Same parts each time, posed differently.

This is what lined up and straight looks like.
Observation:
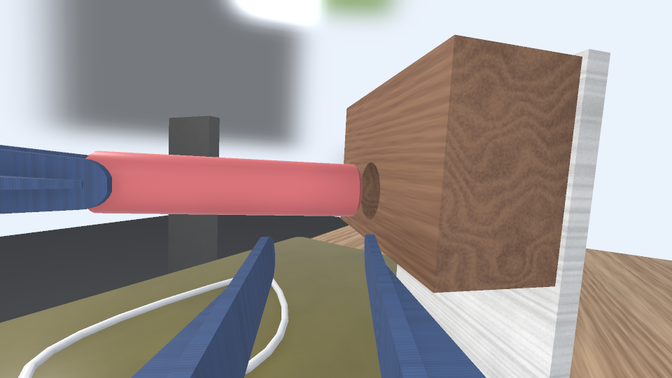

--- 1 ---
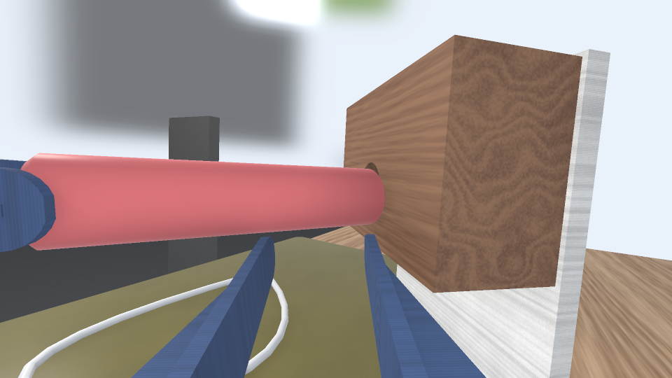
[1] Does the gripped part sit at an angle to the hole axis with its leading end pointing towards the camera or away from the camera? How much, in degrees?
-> Away, 19°

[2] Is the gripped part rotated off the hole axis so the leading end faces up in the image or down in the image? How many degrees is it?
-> Up, 2°

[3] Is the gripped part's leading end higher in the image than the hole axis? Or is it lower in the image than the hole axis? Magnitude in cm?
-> Lower, 0.28 cm

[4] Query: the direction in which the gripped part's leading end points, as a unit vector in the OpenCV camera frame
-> [0.85, 0.00, 0.53]

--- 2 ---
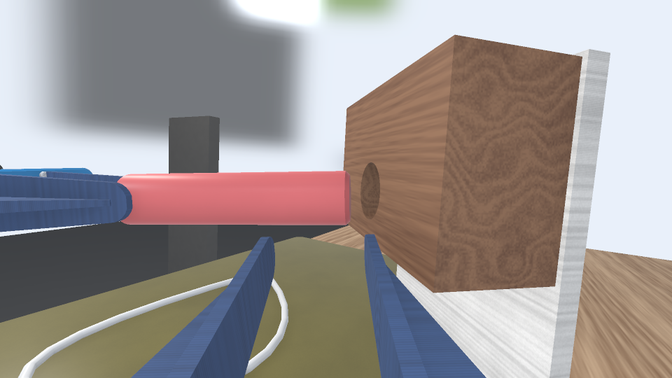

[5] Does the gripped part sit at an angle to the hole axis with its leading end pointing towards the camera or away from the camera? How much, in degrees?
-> Towards, 18°

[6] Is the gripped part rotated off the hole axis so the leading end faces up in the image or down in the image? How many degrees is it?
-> Up, 2°

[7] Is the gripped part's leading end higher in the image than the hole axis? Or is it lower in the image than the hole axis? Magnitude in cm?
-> Lower, 0.38 cm

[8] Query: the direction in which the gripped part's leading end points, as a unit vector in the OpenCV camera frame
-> [1.00, -0.01, -0.09]

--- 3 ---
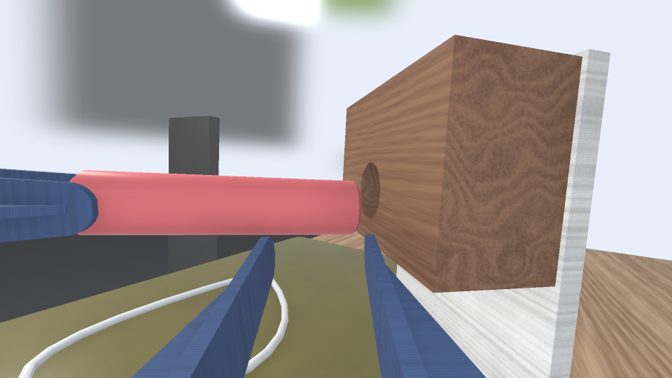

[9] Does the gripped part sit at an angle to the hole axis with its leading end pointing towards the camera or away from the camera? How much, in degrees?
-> 0°

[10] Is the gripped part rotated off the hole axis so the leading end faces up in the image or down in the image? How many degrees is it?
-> 0°

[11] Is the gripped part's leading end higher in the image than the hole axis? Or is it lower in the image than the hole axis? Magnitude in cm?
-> Lower, 0.88 cm

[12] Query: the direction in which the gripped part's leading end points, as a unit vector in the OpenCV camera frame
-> [0.97, 0.03, 0.22]

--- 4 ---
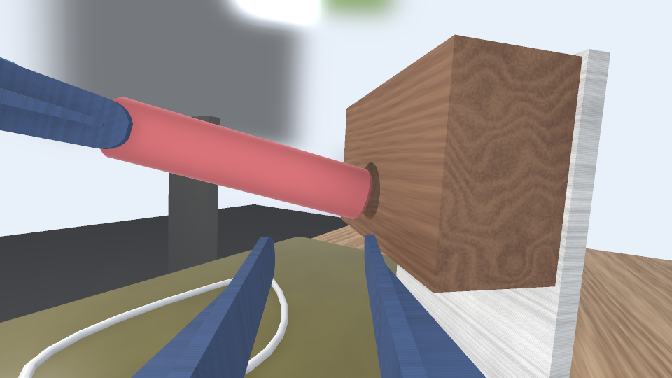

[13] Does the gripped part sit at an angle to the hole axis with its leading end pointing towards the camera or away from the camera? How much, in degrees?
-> Away, 1°

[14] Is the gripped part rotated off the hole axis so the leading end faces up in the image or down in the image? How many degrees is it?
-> Down, 13°

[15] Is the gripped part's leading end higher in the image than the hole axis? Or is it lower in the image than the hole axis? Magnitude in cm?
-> Lower, 0.22 cm

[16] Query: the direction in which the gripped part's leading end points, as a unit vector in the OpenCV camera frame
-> [0.94, 0.26, 0.23]

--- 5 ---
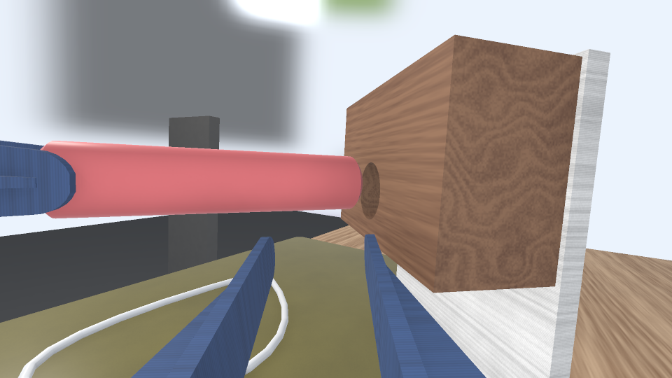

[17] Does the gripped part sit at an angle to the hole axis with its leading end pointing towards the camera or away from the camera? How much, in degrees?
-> Away, 12°

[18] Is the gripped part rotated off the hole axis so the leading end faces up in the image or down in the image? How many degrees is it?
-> Up, 2°

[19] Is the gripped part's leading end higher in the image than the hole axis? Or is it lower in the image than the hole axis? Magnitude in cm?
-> Higher, 0.40 cm

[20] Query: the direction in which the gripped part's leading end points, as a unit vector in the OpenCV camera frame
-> [0.91, 0.00, 0.42]

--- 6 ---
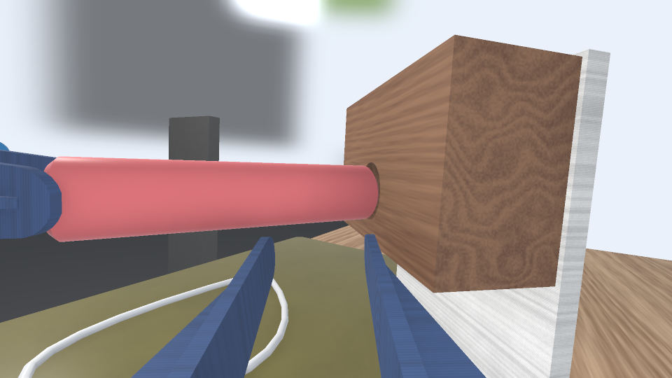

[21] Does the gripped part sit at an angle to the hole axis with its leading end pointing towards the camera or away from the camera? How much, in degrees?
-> Away, 16°

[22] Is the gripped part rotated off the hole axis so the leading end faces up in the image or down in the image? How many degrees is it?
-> Up, 3°

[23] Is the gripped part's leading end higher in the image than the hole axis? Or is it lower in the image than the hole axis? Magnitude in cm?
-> Lower, 0.07 cm

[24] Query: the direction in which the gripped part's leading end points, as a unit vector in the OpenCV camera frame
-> [0.87, -0.01, 0.48]

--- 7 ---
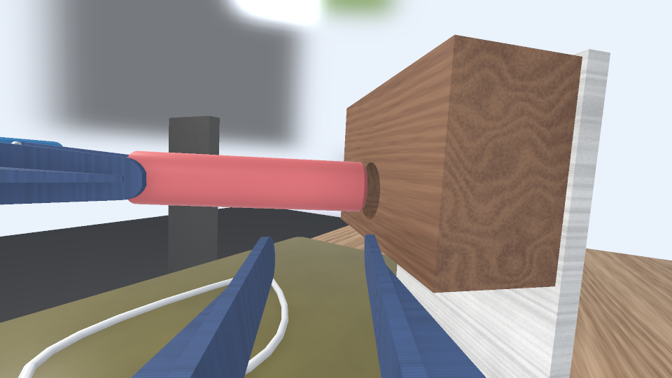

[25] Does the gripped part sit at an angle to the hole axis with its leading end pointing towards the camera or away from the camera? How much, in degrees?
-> Towards, 7°

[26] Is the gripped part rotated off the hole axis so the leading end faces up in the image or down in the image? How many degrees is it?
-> 0°

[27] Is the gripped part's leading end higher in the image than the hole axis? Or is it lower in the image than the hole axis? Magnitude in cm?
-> Higher, 0.20 cm

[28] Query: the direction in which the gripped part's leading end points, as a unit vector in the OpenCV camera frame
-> [0.99, 0.04, 0.10]
